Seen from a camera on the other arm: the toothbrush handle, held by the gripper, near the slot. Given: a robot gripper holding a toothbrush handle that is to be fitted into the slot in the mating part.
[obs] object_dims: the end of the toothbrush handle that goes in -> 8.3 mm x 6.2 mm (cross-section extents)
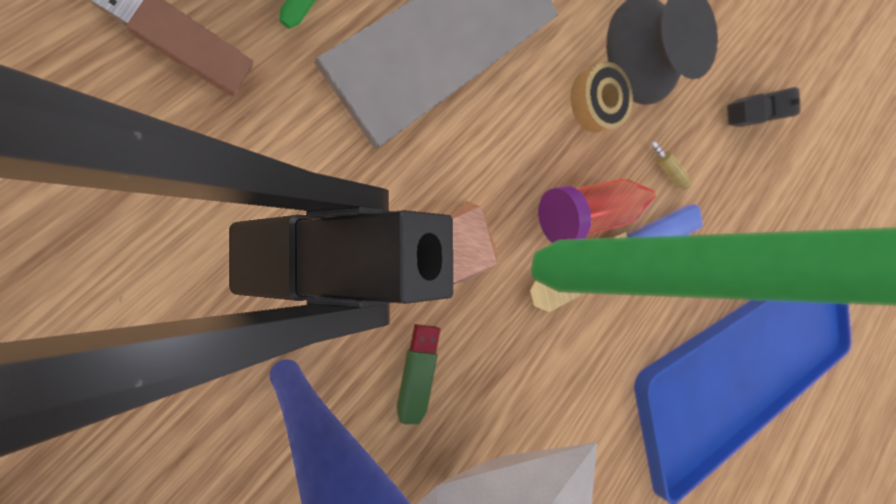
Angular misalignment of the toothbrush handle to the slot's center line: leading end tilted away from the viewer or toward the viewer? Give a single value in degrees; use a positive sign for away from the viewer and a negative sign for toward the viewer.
0
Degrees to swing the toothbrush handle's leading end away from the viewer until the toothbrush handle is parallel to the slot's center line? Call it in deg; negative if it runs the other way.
0
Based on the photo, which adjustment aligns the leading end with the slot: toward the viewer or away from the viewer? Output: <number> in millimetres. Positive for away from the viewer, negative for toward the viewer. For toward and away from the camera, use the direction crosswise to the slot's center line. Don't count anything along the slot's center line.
4.7
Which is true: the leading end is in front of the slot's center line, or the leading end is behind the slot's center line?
In front
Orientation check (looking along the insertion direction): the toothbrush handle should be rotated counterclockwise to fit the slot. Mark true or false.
True
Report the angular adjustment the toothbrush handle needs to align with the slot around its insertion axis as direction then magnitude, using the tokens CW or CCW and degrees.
CCW 25
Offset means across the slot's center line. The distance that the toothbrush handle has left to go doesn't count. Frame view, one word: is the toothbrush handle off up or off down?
down
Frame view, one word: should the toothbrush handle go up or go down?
up
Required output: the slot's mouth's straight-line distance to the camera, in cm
9.3 cm
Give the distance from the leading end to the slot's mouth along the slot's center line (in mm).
27.2 mm
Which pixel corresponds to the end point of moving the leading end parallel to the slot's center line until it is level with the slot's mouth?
[414, 265]
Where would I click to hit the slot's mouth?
[429, 256]
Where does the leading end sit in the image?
[537, 265]
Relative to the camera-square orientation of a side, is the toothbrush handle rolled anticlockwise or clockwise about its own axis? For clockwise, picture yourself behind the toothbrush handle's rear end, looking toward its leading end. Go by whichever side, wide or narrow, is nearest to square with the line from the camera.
Clockwise
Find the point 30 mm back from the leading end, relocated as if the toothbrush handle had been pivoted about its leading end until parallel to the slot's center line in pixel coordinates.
[764, 267]
